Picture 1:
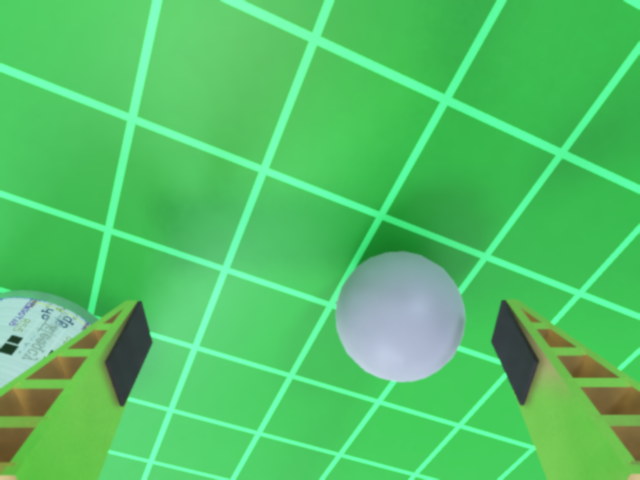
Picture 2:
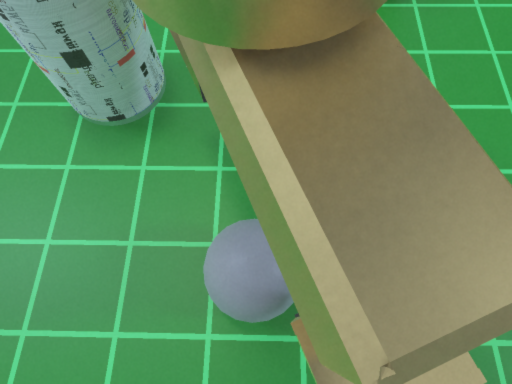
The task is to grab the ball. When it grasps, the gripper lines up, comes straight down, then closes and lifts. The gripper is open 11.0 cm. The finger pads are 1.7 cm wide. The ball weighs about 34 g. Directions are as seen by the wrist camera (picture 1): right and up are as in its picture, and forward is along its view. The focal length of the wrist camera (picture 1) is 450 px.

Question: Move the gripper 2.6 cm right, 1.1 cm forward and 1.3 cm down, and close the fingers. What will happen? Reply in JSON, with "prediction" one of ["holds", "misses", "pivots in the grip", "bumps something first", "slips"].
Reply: {"prediction": "slips"}
